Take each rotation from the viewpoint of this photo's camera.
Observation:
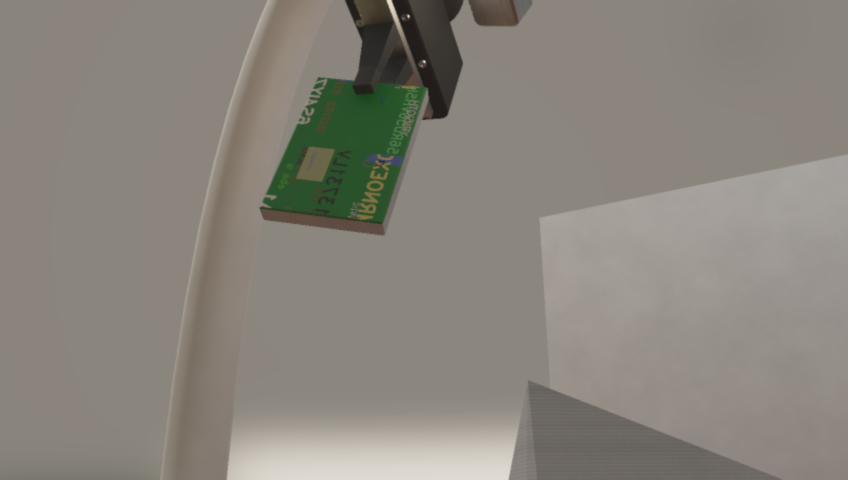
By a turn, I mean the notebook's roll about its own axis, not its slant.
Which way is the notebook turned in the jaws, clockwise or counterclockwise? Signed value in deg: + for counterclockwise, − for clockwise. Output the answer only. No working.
-13
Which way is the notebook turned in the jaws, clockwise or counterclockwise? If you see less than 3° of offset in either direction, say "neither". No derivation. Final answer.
clockwise
